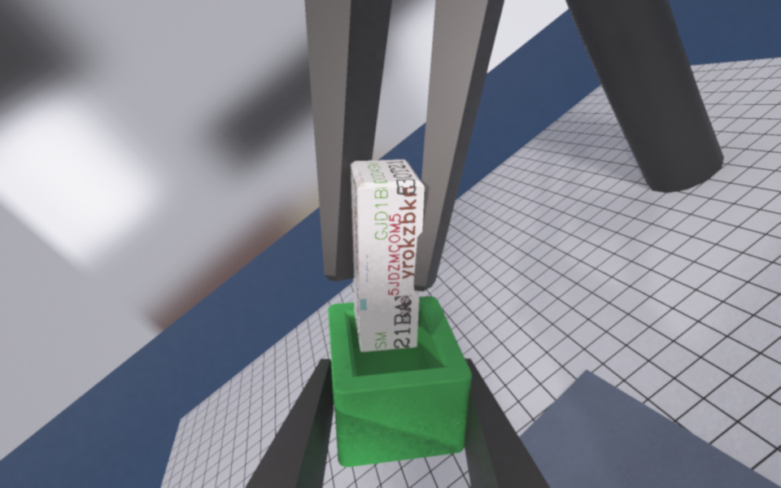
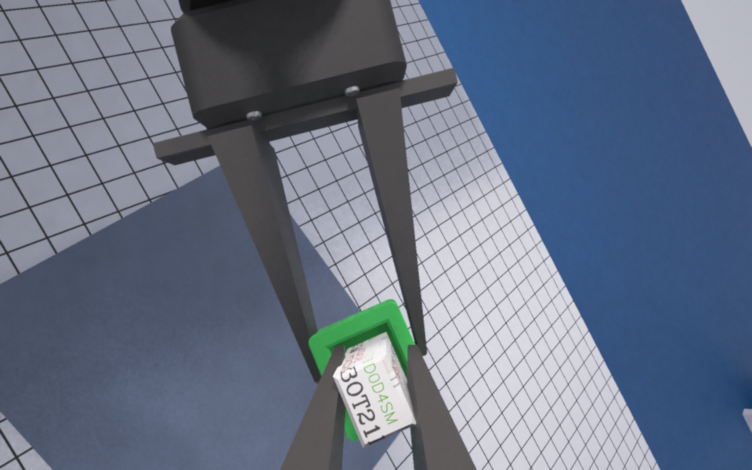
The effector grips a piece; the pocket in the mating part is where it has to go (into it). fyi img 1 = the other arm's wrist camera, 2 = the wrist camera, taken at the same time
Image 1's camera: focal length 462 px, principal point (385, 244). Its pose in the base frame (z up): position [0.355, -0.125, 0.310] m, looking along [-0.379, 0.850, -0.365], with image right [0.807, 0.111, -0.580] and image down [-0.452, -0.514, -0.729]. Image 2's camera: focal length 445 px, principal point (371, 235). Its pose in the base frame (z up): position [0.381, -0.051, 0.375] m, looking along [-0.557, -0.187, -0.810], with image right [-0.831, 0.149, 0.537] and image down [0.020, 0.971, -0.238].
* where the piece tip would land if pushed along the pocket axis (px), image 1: (383, 341)
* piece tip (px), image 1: (383, 330)
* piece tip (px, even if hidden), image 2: (377, 365)
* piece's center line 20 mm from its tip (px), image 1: (384, 259)
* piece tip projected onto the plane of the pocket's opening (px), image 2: (378, 363)
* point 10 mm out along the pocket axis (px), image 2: (372, 377)
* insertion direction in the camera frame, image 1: [0.00, 0.90, 0.44]
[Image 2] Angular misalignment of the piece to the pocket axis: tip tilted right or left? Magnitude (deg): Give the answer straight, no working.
1 degree right
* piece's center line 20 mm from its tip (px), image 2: (376, 379)
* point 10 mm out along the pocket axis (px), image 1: (392, 303)
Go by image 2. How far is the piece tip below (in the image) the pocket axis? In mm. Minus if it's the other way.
-2.5
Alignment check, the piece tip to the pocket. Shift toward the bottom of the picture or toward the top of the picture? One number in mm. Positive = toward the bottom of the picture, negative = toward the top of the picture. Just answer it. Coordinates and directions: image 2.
2.5
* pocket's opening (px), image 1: (392, 336)
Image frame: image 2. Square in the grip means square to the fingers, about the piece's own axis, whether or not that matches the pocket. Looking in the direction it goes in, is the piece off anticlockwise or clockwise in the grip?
anticlockwise
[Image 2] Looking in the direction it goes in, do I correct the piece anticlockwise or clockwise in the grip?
clockwise
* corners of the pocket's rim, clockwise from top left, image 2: (328, 348), (386, 322), (418, 394), (358, 420)
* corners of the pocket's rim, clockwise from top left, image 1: (348, 312), (421, 306), (444, 364), (356, 373)
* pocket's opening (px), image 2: (372, 371)
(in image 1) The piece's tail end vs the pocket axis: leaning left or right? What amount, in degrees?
1 degree right
